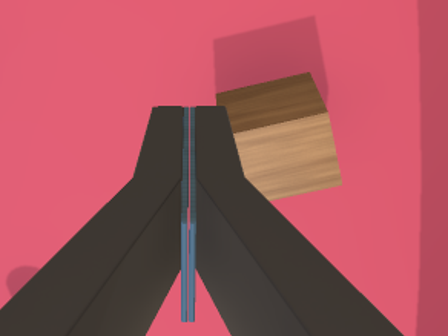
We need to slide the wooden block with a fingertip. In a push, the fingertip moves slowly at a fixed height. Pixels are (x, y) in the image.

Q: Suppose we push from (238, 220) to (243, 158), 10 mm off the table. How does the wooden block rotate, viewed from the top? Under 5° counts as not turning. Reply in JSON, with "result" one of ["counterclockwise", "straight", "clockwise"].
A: {"result": "clockwise"}
